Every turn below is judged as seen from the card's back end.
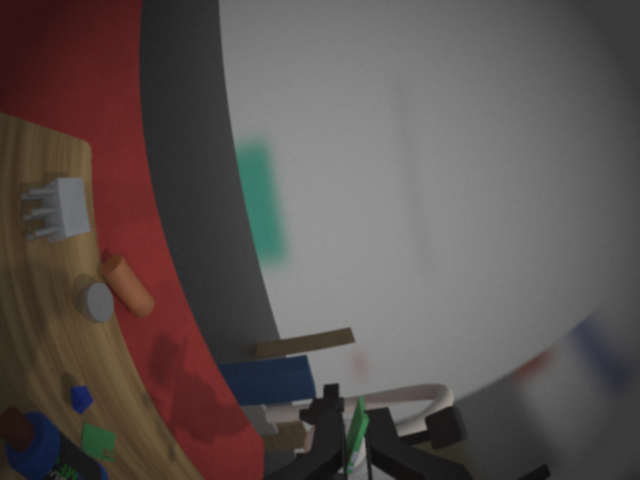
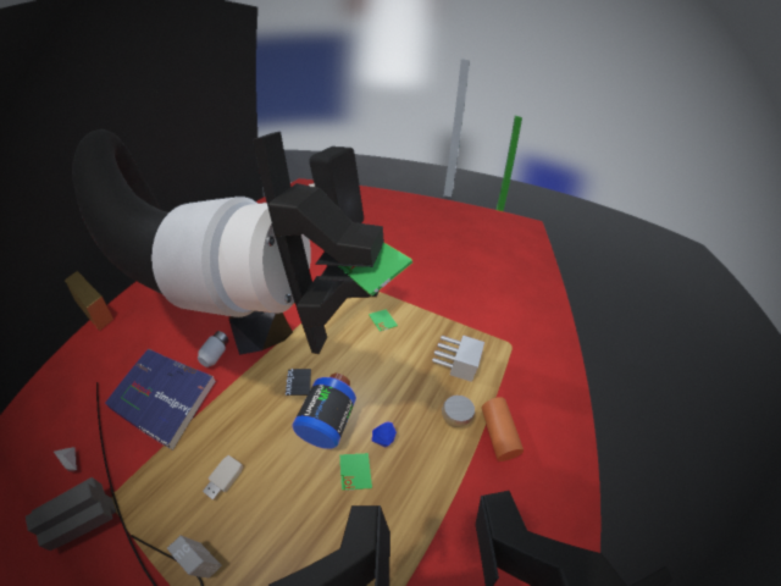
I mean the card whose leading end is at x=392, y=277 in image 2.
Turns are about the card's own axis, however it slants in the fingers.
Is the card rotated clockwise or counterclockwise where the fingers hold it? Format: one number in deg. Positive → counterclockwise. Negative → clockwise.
-18
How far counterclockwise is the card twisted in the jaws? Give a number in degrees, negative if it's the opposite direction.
-18
